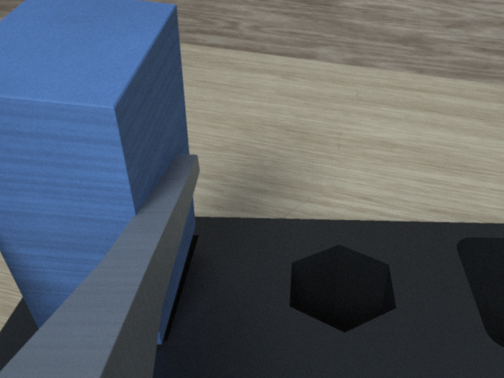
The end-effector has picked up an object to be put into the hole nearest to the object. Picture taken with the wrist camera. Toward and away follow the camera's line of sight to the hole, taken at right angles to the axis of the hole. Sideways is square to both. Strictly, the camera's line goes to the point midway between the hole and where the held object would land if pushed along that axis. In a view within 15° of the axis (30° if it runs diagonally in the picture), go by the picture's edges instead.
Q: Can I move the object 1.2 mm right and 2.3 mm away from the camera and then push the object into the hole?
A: Not yet. Swing the object's upper end 9° away from the camera, pivoting on its lower end. Then make that move, and guide it straight in.
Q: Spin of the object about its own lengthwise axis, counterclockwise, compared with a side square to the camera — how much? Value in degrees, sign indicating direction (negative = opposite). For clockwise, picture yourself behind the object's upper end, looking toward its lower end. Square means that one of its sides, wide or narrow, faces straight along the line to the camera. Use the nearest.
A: -27
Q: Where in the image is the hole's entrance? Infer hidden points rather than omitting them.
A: [133, 280]
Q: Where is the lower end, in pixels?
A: [128, 274]
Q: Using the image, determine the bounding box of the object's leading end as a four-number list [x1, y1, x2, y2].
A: [42, 218, 195, 345]
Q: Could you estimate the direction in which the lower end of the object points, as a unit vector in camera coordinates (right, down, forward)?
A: [-0.12, 0.74, 0.66]
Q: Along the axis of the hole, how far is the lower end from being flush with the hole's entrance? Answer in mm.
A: 5.3 mm
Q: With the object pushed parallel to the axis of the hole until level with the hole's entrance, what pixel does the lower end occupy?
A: [131, 286]
